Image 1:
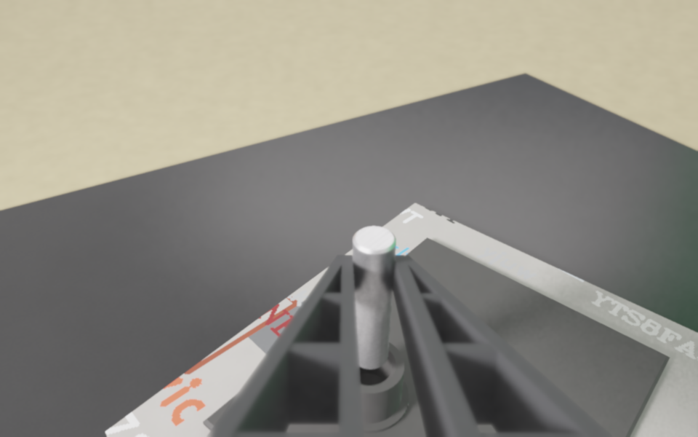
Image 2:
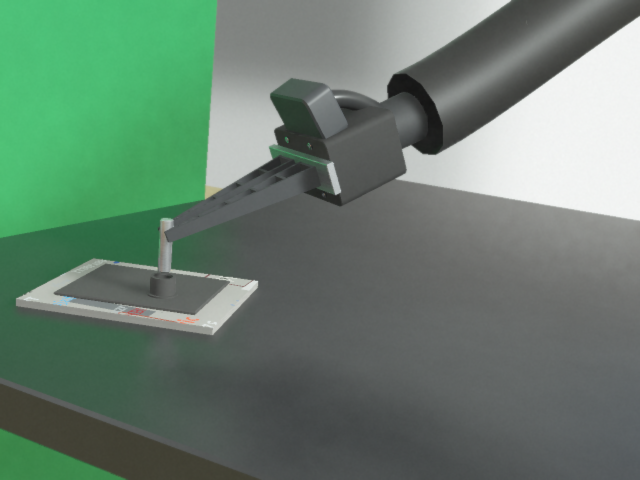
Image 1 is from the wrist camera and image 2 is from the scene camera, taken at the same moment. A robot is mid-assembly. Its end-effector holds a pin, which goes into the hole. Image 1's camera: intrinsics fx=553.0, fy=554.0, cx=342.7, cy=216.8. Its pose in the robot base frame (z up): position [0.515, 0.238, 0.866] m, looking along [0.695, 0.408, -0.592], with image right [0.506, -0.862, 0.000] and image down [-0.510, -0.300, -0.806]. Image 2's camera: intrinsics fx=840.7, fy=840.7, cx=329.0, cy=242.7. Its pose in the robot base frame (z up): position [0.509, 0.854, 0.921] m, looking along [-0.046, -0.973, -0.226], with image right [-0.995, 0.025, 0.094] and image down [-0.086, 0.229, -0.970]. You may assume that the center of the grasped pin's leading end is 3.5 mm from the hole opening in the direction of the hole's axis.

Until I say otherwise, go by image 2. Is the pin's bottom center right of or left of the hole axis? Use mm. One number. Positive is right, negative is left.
+0.4
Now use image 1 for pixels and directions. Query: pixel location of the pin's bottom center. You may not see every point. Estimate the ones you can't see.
[369, 355]
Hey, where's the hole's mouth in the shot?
[369, 363]
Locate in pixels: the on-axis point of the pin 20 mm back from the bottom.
[372, 297]
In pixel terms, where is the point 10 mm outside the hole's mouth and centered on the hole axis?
[370, 336]
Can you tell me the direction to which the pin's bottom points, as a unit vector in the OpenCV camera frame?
[0.00, 0.80, 0.59]
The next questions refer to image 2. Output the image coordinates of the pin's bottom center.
[164, 271]
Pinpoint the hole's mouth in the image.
[163, 275]
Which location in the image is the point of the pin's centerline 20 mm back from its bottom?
[165, 243]
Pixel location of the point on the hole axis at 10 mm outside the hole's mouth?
[164, 262]
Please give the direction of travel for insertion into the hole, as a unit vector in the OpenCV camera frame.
[-0.09, 0.97, 0.23]
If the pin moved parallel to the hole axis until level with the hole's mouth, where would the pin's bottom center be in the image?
[163, 275]
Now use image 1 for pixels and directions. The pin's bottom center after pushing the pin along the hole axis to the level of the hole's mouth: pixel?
[369, 364]
